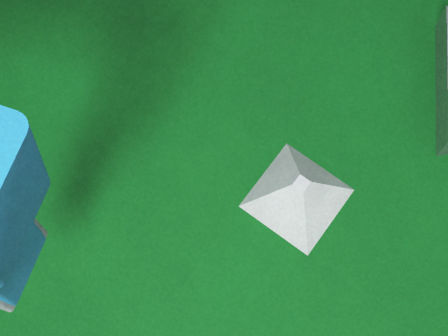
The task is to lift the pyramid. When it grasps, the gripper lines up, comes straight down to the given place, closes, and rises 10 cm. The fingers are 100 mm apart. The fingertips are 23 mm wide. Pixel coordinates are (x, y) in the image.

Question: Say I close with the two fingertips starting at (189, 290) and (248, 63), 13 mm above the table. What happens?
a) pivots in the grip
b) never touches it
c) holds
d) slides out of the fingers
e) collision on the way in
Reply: b
